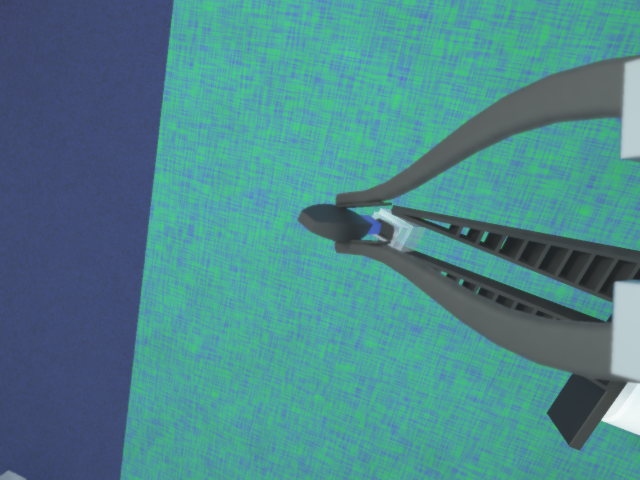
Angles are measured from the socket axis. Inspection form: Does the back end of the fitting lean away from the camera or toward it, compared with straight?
The back end leans 8° away from the camera.
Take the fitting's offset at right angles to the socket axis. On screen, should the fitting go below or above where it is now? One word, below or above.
below
